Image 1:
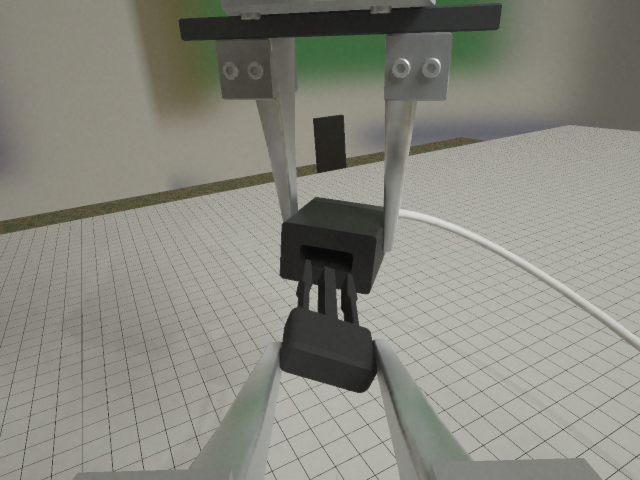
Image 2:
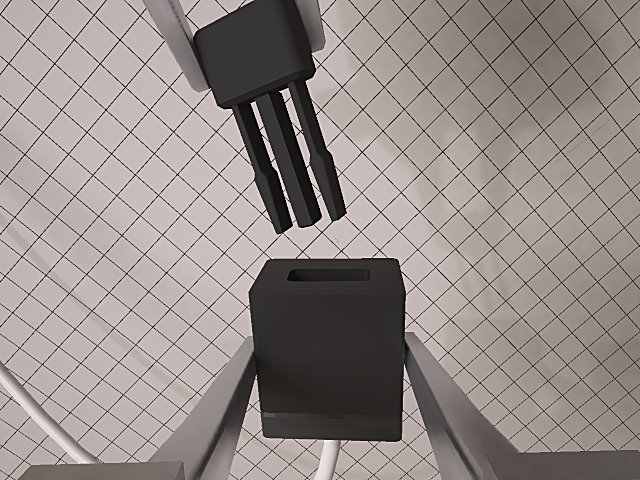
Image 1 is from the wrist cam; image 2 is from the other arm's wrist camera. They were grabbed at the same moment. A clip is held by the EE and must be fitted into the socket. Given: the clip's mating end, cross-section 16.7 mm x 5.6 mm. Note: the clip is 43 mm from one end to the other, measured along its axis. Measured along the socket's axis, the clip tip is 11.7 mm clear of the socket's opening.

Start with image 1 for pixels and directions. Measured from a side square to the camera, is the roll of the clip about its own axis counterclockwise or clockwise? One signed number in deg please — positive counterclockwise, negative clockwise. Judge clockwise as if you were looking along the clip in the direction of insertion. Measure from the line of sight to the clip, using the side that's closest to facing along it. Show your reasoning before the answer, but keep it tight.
Across its tip, its midline runs from [302, 266] to [349, 282]
Square to the camera, that would run from [301, 275] to [351, 274]
So it's rolled about 22° clockwise
Final answer: -22
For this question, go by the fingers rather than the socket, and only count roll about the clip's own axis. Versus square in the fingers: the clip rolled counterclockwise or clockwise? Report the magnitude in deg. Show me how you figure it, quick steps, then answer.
Across its tip, its midline runs from [302, 266] to [349, 282]
Square in the fingers, that would run from [301, 275] to [351, 274]
So it's rolled about 22° clockwise
Final answer: 22° clockwise
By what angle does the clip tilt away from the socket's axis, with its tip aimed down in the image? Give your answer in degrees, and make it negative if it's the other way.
-5
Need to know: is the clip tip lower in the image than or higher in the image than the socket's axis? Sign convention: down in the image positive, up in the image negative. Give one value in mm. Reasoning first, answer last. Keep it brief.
Tip at [326, 274], socket at [325, 258]
Gap along the axis ≈ 11.7 mm
Pushed straight in, it lands at [335, 260]
Its miss has a component of 1.1 px down in the image
Scale that way ≈ 2.83 px/mm
Offset = 1.1 / 2.83 = 0.4 mm
Final answer: 0.4
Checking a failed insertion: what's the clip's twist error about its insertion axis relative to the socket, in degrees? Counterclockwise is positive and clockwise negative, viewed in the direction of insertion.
-17°
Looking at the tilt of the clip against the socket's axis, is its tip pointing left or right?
Left
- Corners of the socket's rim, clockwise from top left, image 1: [300, 244], [353, 253], [351, 272], [299, 263]
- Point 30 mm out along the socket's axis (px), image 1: [295, 299]
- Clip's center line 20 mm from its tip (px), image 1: [327, 311]
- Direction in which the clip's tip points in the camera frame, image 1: [-0.01, -0.42, 0.91]
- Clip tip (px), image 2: [311, 223]
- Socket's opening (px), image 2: [329, 274]
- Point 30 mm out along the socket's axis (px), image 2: [324, 134]
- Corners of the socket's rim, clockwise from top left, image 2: [290, 269], [369, 268], [370, 281], [285, 281]
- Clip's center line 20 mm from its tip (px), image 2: [280, 131]
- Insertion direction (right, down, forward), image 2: [0.03, 0.95, 0.32]
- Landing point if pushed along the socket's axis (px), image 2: [313, 274]
